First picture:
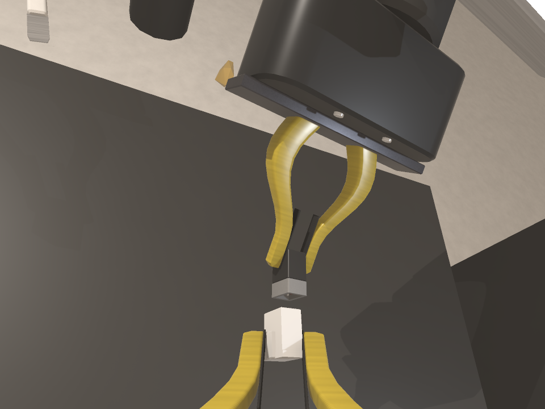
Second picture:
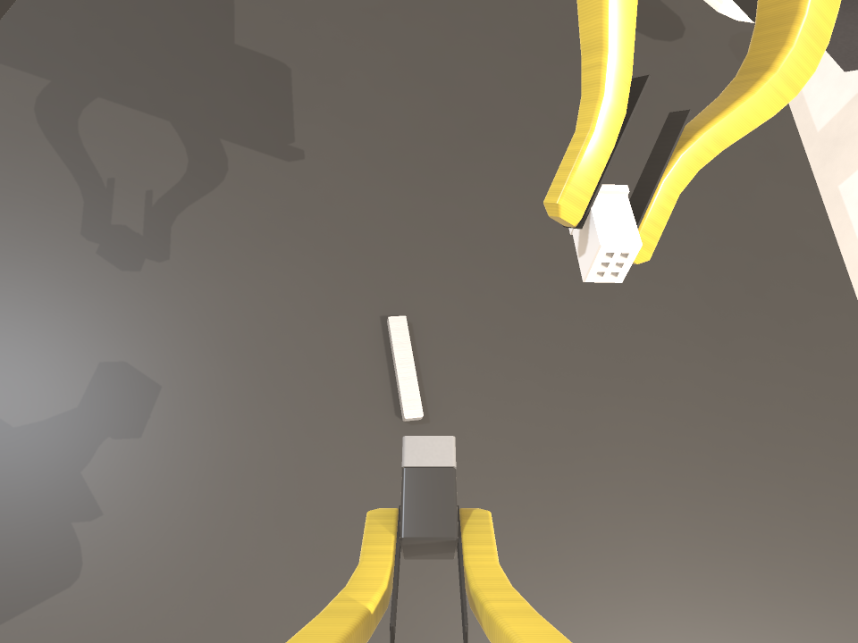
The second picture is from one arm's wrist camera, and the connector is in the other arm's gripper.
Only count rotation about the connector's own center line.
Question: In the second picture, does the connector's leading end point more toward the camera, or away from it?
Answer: toward
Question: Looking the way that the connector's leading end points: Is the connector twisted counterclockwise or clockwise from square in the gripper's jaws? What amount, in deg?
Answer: clockwise, 32°
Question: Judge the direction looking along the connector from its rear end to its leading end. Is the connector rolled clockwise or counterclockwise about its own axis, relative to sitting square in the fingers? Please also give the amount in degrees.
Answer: clockwise, 32°
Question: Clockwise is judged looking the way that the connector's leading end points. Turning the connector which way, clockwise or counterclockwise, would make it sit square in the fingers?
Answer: counterclockwise
